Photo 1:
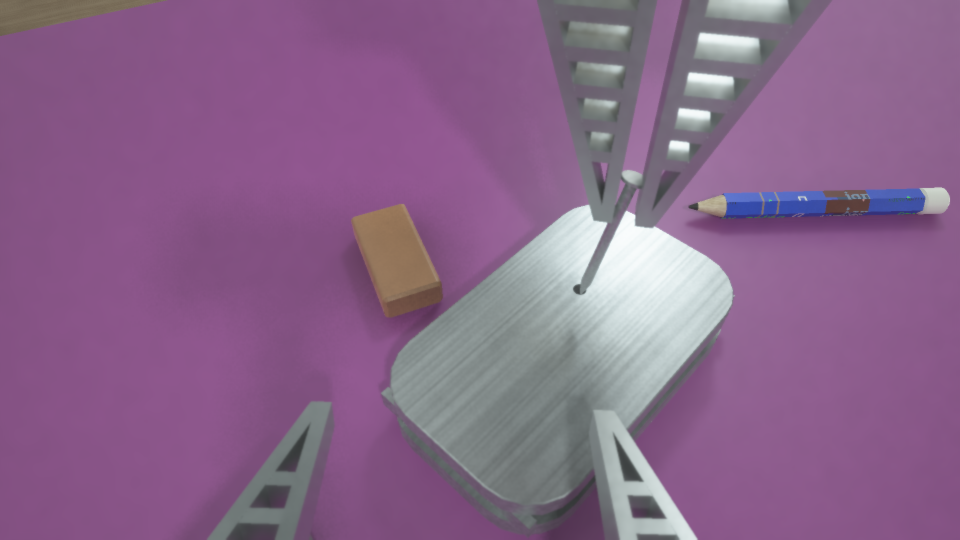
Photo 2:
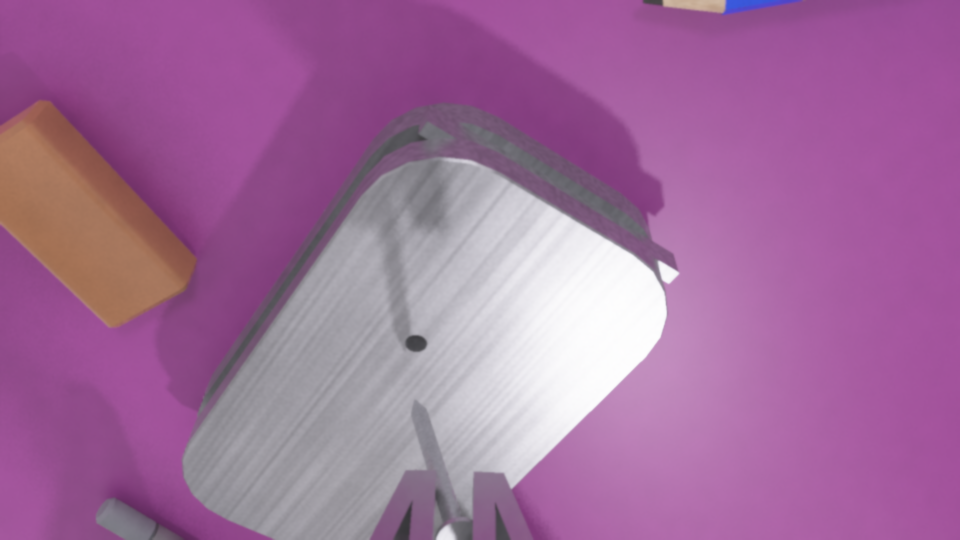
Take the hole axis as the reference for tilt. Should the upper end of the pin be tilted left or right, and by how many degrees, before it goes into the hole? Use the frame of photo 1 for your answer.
Left, 12 degrees
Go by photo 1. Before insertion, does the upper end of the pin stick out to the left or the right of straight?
right
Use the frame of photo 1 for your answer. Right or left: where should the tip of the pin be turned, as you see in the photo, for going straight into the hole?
right
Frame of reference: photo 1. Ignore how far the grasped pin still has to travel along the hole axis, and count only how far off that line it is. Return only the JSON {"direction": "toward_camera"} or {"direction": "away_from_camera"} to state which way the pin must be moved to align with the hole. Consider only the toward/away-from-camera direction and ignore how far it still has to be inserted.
{"direction": "away_from_camera"}
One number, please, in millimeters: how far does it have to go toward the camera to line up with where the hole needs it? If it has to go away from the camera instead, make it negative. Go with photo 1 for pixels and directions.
-8 mm
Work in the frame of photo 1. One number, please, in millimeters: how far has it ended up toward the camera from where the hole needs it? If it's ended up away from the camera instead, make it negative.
+8 mm
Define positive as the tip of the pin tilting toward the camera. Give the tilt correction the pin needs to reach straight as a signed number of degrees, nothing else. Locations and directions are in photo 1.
-12
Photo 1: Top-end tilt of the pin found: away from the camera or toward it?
The top end is tilted 12° away from the camera.
